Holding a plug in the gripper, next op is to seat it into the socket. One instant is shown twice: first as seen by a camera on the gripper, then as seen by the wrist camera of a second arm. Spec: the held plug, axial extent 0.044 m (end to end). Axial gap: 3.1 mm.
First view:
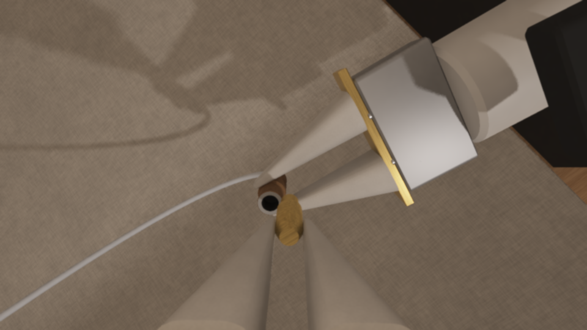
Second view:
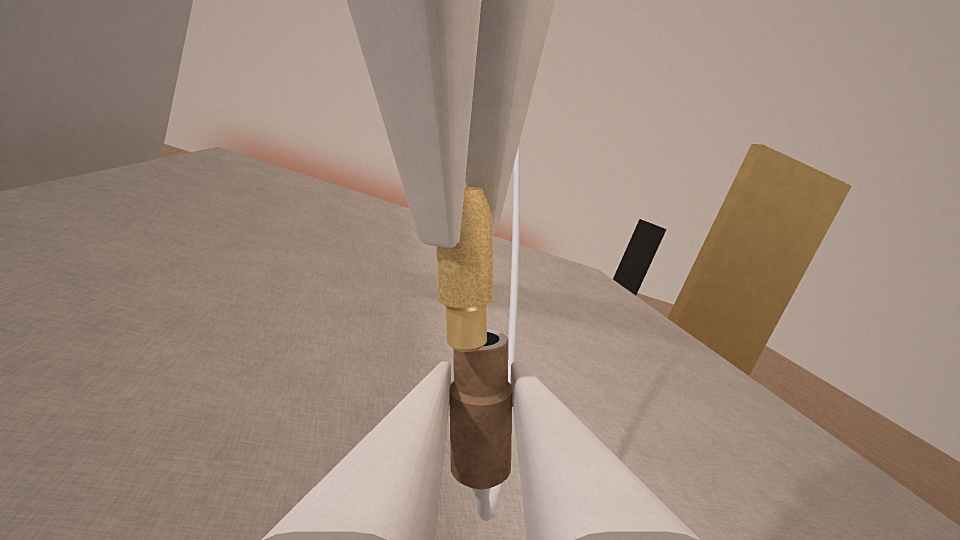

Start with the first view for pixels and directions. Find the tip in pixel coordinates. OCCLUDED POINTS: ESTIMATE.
(289, 201)

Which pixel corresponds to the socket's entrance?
(270, 203)

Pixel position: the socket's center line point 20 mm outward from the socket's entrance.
(267, 217)

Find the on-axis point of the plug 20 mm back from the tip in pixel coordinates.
(289, 215)

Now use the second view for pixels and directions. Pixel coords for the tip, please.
(467, 346)

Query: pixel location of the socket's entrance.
(480, 338)

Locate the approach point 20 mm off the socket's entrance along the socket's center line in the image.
(480, 276)

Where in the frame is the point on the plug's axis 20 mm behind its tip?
(465, 277)

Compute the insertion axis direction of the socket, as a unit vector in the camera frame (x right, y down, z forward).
[0.00, 0.97, 0.26]

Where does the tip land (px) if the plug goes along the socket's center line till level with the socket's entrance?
(467, 356)

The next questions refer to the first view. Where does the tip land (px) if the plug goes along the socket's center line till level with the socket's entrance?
(289, 199)

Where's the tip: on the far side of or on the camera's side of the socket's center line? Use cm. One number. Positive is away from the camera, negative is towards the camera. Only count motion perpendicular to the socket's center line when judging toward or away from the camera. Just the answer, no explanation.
-0.43

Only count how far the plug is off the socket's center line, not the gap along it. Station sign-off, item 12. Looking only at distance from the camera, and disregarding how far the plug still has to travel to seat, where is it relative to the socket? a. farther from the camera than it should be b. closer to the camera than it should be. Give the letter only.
b

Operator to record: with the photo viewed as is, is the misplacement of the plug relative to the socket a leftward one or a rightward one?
Rightward

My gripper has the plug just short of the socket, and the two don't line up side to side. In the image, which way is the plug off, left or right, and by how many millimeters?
Right, 12.4 mm
